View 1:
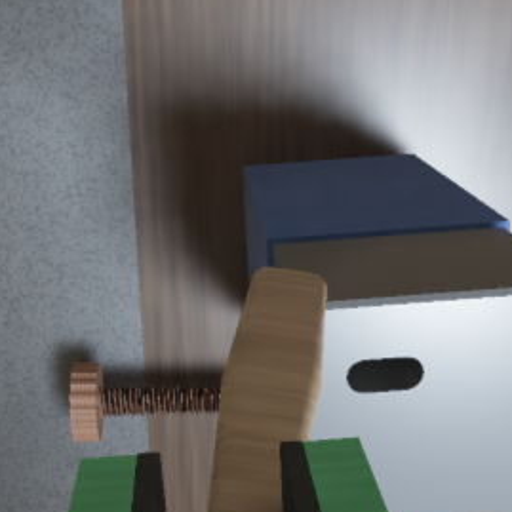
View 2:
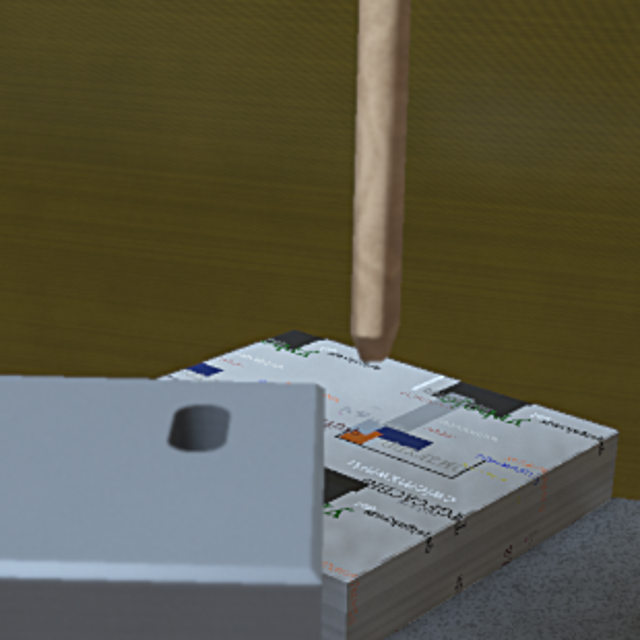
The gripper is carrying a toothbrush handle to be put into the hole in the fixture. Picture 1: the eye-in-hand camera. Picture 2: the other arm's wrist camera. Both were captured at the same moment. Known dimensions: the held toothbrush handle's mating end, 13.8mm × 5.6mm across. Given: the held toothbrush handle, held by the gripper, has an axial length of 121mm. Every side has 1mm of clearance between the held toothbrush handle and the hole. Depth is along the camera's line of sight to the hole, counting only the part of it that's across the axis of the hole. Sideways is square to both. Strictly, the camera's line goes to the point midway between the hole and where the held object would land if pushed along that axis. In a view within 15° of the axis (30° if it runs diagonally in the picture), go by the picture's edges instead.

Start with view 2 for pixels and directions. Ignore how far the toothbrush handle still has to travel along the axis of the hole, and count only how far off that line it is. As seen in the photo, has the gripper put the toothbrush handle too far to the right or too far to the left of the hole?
It has put it too far to the right.
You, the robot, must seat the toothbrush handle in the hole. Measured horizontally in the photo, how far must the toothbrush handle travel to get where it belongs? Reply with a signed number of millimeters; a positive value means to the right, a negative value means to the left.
-23.3 mm
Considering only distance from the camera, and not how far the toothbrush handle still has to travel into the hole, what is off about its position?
It is too far from the camera
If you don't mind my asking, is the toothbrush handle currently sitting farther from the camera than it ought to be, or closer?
farther
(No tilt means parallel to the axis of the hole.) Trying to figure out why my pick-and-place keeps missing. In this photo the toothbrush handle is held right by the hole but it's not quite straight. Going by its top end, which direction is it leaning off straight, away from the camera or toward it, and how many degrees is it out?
Away from the camera, 9°
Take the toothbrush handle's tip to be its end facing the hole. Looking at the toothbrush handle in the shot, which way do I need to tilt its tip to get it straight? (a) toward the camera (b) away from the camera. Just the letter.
b
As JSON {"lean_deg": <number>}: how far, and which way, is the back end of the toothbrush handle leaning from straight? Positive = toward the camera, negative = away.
{"lean_deg": -9}
